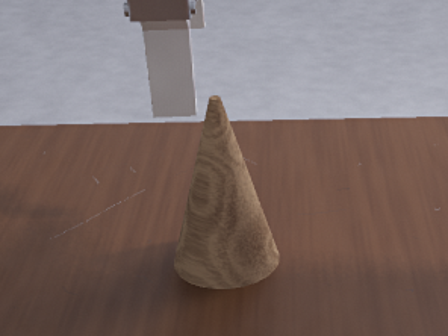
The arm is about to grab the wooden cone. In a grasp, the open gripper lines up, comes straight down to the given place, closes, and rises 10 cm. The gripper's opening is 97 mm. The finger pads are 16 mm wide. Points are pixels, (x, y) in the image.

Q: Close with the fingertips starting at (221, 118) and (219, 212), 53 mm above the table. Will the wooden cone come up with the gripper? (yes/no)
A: yes
